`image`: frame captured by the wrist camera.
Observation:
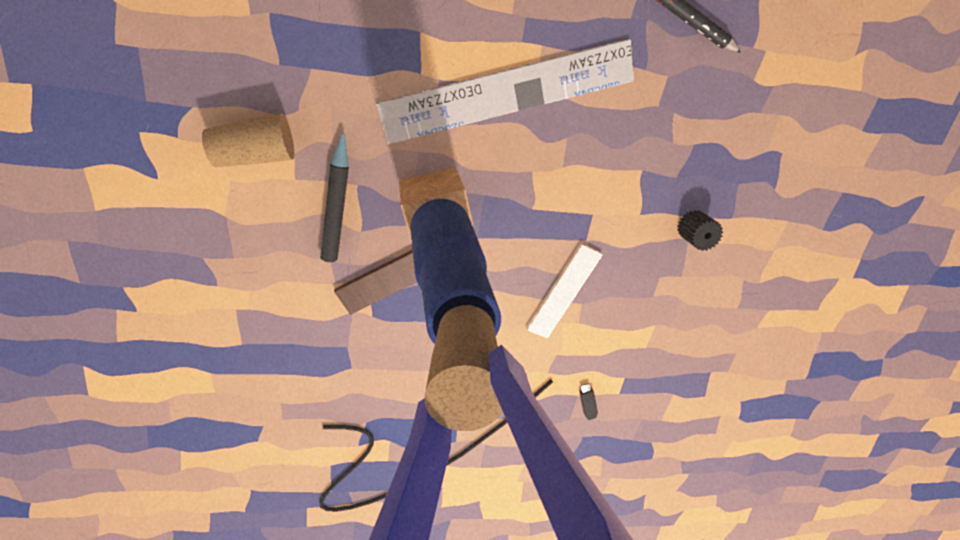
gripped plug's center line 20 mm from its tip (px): [466, 356]
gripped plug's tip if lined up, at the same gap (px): [465, 327]
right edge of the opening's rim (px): [495, 315]
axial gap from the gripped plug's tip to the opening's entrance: 3.4 mm
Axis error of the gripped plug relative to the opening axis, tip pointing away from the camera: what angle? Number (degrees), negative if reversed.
+3
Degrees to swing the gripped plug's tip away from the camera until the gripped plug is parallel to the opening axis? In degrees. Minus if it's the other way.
-3
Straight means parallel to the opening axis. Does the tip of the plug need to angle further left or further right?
Further left
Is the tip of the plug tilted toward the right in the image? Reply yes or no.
yes
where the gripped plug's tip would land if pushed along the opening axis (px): [465, 325]
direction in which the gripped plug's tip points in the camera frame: [-0.01, -0.42, 0.91]
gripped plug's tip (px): [466, 329]
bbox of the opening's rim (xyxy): [432, 295, 495, 349]
